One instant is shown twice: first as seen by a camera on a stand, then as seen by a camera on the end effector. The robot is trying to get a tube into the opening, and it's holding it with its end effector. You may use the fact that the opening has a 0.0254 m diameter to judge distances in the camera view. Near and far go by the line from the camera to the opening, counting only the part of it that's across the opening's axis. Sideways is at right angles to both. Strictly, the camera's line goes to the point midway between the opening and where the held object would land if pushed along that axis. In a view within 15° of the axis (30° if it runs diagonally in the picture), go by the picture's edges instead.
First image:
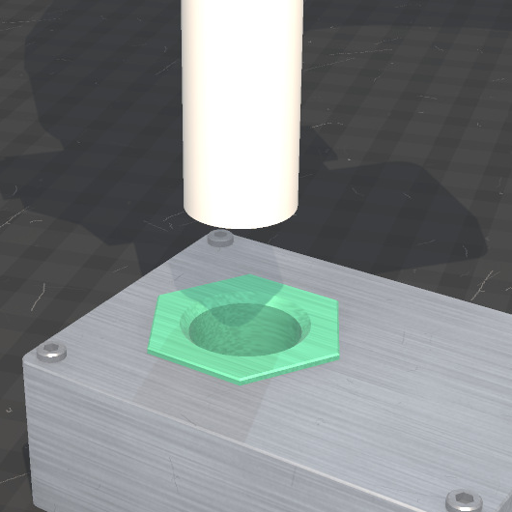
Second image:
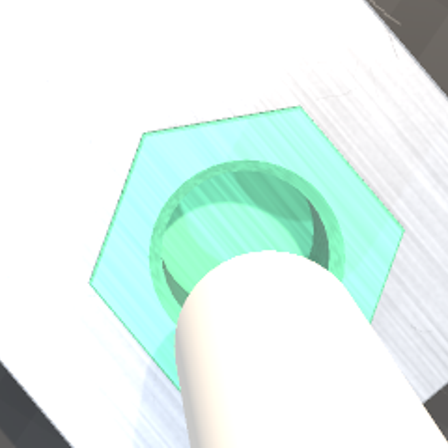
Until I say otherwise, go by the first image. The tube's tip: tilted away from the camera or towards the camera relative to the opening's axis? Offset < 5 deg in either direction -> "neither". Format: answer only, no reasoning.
neither
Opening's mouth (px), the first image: (245, 322)

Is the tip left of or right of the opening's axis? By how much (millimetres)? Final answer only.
1 mm left
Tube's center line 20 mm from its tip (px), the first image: (241, 118)
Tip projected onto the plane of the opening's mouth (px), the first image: (239, 313)
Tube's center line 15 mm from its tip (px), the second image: (286, 388)

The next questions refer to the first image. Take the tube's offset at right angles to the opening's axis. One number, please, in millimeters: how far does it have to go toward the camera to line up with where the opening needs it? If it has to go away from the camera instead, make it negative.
+4 mm

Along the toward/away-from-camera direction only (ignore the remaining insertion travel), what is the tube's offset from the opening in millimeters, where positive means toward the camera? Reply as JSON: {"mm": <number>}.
{"mm": -4}
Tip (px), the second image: (269, 346)
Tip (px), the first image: (240, 204)
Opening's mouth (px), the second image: (246, 257)
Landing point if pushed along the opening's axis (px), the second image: (246, 287)
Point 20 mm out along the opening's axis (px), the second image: (263, 296)
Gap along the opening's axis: 27 mm
